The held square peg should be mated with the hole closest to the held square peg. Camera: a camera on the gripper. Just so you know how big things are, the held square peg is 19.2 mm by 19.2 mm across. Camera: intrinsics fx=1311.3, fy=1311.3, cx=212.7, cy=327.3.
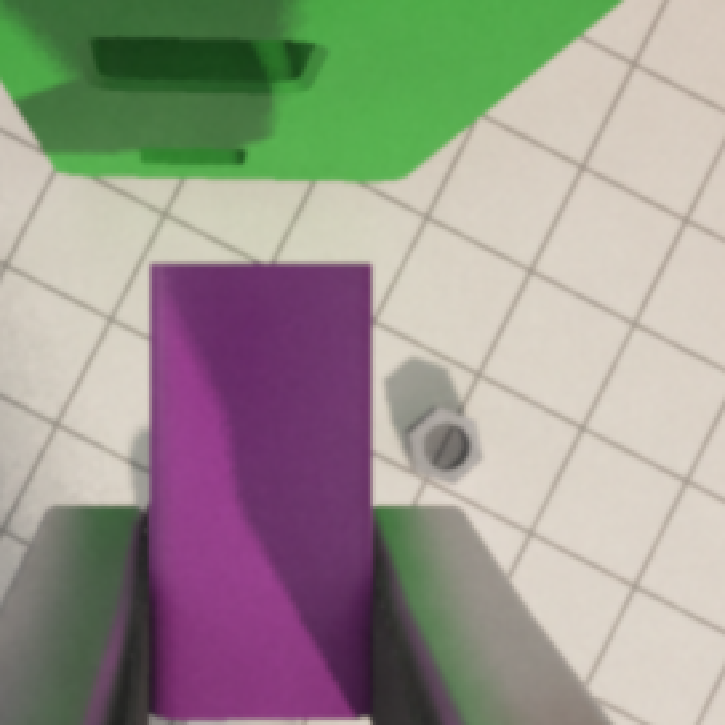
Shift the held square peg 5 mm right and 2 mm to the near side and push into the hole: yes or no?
No. That move goes the wrong way. Shift the held square peg 5 mm left and 2 mm to the near side. Then push it straight in.

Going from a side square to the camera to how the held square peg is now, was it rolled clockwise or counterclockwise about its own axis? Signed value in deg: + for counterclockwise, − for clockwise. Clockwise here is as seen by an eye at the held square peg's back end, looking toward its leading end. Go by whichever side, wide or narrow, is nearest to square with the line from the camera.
-2

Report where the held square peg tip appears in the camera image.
(258,268)

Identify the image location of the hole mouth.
(200,68)

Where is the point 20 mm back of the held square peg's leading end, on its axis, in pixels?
(257,488)

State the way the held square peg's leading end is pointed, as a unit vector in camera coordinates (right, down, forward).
[0.00, -1.00, 0.01]

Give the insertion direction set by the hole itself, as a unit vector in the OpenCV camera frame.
[0.02, -1.00, 0.03]

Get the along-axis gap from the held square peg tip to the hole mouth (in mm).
18

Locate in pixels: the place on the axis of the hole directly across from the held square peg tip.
(197,266)

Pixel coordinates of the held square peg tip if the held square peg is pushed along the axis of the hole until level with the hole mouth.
(260,73)
